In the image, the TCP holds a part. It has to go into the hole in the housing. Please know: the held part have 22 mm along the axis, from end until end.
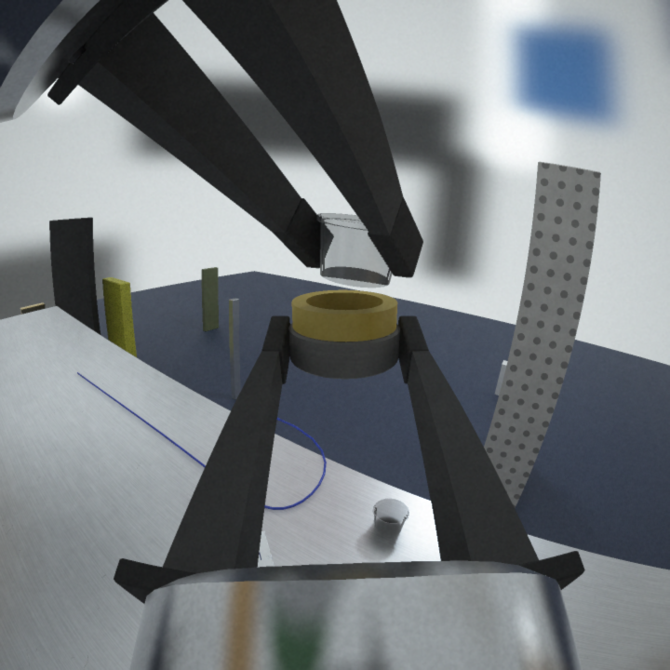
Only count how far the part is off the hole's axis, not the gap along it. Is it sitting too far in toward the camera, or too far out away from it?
Too far in toward the camera
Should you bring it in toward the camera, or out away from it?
Out away from it
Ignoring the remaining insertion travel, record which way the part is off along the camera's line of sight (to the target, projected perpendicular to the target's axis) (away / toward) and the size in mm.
Toward, 3 mm
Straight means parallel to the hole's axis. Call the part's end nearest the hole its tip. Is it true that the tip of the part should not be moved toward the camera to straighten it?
No
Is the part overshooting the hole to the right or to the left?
right
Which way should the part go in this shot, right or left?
It should go left.
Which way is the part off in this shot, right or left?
It's off to the right.
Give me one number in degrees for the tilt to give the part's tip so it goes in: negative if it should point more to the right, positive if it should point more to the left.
-7°
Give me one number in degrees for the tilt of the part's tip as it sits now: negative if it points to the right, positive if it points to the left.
+7°
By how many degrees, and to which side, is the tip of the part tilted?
7° to the left
